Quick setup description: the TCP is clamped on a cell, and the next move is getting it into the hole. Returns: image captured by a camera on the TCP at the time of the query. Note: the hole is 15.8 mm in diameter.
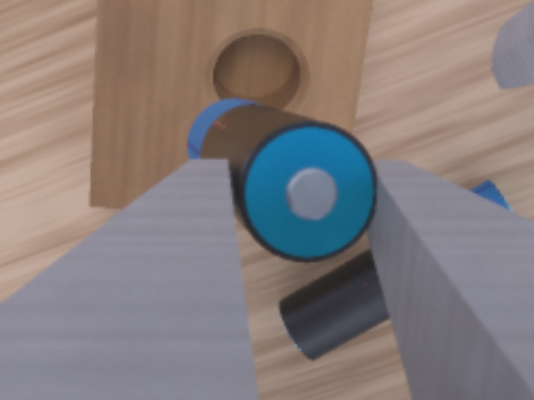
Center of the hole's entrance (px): [257, 79]
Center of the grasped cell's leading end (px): [233, 144]
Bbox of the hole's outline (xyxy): [213, 36, 301, 120]
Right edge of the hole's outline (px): [301, 72]
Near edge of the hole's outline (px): [251, 36]
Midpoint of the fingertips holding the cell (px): [295, 185]
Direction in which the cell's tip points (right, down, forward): [-0.11, -0.10, 0.99]
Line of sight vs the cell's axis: 10°
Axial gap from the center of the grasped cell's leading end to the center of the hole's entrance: 27 mm
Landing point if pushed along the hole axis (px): [228, 88]
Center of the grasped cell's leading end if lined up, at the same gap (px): [267, 133]
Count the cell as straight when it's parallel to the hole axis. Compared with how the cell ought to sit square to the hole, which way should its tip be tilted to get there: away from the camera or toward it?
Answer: Toward it
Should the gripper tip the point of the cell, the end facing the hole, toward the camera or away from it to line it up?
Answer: Toward the camera
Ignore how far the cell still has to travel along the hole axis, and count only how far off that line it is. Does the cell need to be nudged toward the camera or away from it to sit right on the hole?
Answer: Toward it
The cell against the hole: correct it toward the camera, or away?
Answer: toward the camera
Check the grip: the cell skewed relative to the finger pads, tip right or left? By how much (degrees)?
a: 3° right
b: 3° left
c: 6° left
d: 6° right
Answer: c
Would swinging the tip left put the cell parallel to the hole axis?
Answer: No
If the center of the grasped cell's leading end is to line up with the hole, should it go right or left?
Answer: Right
